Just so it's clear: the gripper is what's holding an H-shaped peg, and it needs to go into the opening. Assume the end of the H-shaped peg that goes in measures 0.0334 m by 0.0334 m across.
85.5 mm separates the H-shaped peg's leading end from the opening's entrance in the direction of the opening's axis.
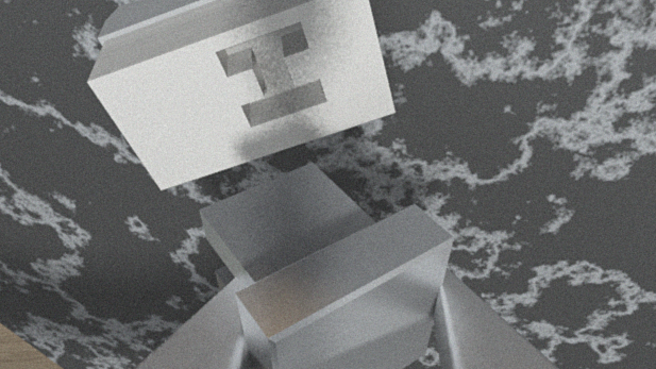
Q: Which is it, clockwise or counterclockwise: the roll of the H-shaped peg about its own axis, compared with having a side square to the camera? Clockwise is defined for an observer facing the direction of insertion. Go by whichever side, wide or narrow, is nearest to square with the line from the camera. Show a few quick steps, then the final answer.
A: Across its leading end, its midline runs from (210, 255) to (314, 208)
Square to the camera, that would run from (219, 268) to (309, 193)
So it's rolled about 23° clockwise
Answer: Clockwise
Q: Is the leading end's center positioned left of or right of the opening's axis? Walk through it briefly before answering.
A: Leading end at (264, 230), opening at (274, 78)
Gap along the axis ≈ 85.5 mm
Pushed straight in, it lands at (256, 89)
Its miss has a component of 18.0 px left
Scale that way ≈ 2.56 px/mm
Offset = 18.0 / 2.56 = 7.0 mm
Answer: Left
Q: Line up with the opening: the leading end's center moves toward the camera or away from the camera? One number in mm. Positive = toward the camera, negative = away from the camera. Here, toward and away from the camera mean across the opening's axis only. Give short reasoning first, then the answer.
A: Leading end at (264, 230), opening at (274, 78)
Gap along the axis ≈ 85.5 mm
Pushed straight in, it lands at (256, 89)
Its miss has a component of 10.6 px away from the camera
Scale that way ≈ 2.42 px/mm
Offset = 10.6 / 2.42 = 4.4 mm
Answer: 4.4
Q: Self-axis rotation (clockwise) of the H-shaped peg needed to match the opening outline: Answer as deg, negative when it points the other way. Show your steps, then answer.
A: Across its leading end, its midline runs from (210, 255) to (314, 208)
Matched to the opening, that would run from (215, 265) to (311, 197)
So it's rolled about 15° clockwise
Answer: -15
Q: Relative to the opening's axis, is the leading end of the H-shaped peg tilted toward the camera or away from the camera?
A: Toward
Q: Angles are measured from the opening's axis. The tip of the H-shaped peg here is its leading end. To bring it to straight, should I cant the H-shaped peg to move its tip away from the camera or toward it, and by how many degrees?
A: Tip away from the camera, 3°
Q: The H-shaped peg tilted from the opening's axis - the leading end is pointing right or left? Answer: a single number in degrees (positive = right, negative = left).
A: -27
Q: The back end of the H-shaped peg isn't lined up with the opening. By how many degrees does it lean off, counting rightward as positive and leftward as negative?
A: +27°
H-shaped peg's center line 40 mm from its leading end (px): (346, 326)
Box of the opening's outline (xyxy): [216, 24, 325, 124]
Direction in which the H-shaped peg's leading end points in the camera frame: [-0.57, -0.62, 0.53]
